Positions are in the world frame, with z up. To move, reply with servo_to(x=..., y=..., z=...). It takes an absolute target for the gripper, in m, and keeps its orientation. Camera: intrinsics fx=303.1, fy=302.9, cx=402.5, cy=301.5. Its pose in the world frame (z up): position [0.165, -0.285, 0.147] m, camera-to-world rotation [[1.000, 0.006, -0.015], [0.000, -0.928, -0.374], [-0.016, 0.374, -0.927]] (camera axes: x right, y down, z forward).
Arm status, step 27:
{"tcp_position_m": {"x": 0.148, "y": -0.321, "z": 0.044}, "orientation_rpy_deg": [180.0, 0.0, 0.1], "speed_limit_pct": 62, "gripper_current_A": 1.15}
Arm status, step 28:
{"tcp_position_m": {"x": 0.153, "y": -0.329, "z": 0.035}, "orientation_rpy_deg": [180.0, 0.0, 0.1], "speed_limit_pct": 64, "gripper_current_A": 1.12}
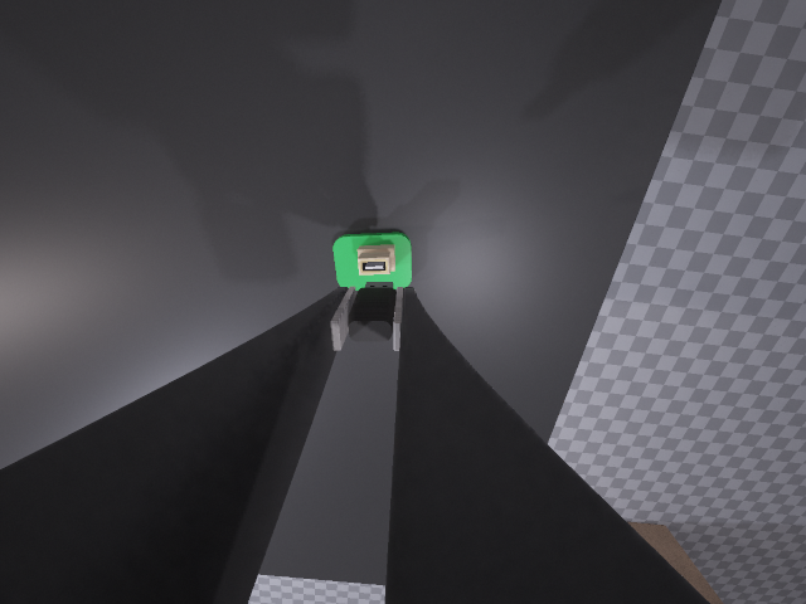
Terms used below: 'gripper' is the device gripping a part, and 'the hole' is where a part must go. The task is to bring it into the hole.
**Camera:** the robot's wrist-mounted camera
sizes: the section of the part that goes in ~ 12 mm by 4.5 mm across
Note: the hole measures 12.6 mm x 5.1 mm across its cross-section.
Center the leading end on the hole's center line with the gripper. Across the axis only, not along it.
servo_to(x=0.147, y=-0.328, z=0.035)

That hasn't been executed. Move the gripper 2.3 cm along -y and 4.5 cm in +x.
servo_to(x=0.198, y=-0.352, z=0.035)
